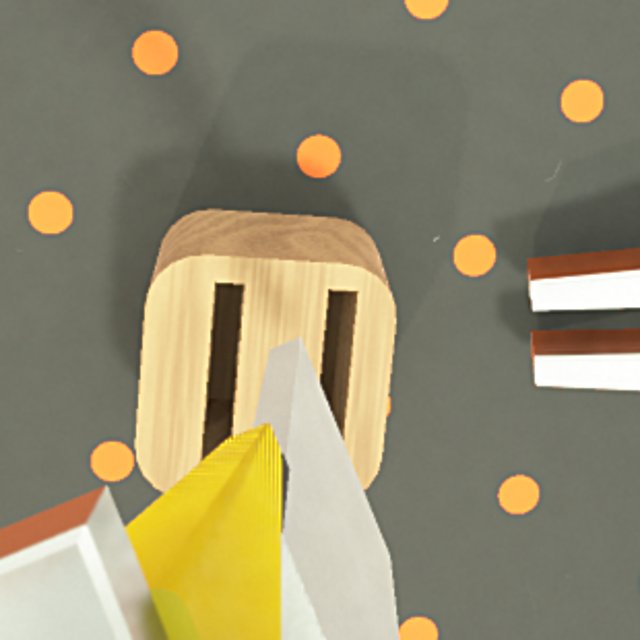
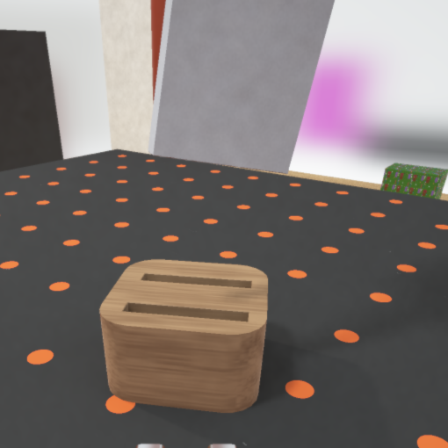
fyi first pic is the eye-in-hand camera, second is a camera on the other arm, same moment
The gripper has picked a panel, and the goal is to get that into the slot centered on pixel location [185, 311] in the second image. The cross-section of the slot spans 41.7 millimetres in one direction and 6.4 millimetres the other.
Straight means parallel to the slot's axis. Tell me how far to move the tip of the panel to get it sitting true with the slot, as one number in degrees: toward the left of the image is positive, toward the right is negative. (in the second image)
-10°
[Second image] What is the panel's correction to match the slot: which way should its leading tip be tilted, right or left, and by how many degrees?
Right, 10 degrees
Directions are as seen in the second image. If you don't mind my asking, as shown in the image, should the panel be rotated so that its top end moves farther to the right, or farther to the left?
Its top end should move 10° farther to the left.
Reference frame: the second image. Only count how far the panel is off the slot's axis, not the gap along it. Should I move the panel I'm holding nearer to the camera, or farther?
I should move it nearer.
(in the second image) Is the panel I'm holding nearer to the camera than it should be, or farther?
It's farther than it should be.
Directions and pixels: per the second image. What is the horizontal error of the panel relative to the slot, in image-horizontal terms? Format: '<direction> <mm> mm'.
right 10 mm
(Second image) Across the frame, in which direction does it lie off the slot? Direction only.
right
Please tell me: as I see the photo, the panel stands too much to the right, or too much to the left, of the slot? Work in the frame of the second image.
Too much to the right
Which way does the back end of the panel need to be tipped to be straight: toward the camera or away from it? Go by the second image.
The back end needs to be tipped toward the camera.
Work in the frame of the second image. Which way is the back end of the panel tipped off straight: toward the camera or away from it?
The back end is tipped away from the camera.
